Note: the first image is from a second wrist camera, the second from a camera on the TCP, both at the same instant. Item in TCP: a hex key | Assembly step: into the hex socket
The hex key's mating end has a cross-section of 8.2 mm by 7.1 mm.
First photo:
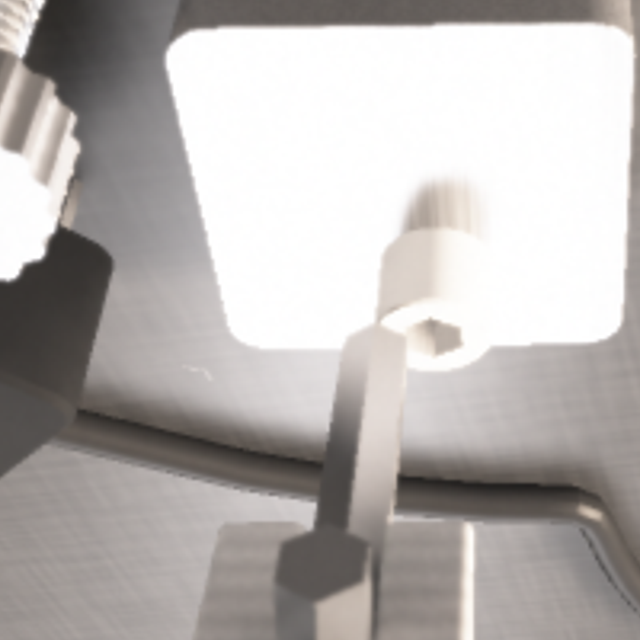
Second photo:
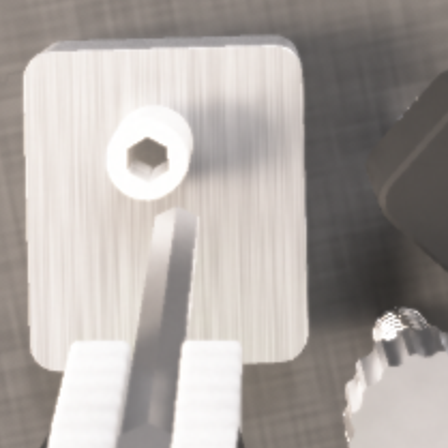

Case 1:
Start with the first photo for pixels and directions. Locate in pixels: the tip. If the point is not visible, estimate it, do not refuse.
(376, 348)
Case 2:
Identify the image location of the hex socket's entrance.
(432, 338)
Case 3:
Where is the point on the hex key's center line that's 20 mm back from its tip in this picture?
(360, 474)
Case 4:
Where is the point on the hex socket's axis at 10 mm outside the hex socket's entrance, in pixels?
(428, 412)
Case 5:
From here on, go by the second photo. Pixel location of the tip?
(177, 224)
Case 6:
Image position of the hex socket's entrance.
(147, 159)
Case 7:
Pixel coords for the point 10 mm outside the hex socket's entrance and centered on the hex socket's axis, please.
(141, 175)
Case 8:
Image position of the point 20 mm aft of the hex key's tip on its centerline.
(166, 309)
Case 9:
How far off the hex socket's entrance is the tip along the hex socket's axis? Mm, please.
7.4 mm
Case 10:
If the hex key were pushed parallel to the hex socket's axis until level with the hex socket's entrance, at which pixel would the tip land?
(180, 210)
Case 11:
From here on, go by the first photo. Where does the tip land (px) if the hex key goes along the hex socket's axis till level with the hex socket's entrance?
(381, 293)
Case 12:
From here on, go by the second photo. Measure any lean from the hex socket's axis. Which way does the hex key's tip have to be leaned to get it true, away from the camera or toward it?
Away
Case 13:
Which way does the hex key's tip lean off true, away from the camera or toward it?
Toward
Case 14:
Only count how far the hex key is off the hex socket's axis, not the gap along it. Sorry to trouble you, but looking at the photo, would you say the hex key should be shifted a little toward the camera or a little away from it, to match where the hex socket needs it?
toward
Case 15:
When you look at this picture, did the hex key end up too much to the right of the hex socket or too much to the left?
right
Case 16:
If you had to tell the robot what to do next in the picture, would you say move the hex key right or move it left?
I'd say move it left.
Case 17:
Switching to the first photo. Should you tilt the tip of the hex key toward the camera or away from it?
toward
